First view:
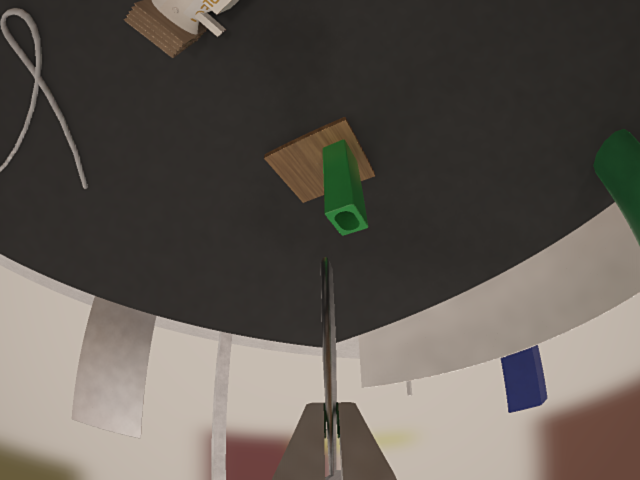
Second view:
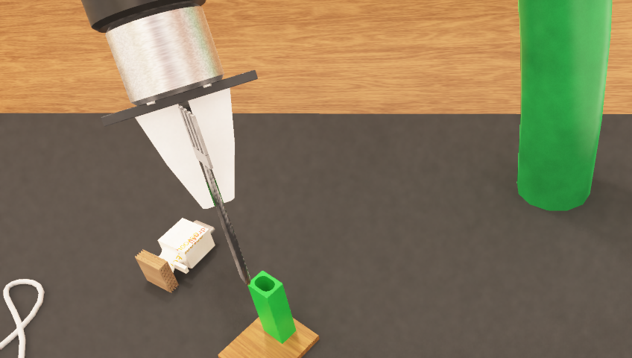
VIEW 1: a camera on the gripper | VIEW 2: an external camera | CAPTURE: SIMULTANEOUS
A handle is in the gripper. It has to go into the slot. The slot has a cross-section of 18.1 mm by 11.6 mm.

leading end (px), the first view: [326, 260]
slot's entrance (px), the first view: [347, 221]
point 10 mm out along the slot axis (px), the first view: [348, 235]
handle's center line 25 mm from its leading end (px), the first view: [327, 302]
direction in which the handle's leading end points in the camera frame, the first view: [-0.02, -0.80, 0.60]
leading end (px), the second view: [247, 282]
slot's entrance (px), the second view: [264, 283]
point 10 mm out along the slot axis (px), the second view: [261, 275]
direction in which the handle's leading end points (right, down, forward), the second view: [0.17, 0.79, 0.58]
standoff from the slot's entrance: 18.9 mm
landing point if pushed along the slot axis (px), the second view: [253, 298]
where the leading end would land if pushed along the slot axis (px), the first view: [325, 232]
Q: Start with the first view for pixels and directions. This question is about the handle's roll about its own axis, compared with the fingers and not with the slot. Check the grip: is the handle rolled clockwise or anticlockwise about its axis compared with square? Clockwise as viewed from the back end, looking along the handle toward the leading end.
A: anticlockwise
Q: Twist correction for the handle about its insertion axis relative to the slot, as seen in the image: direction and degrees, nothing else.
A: counterclockwise 9°
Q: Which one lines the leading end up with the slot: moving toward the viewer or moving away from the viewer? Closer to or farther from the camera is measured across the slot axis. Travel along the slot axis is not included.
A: toward
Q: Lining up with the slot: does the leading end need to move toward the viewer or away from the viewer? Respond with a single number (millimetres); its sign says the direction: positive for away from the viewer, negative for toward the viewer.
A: -9.3
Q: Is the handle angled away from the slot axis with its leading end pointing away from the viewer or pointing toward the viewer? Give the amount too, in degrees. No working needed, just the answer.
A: away, 3°
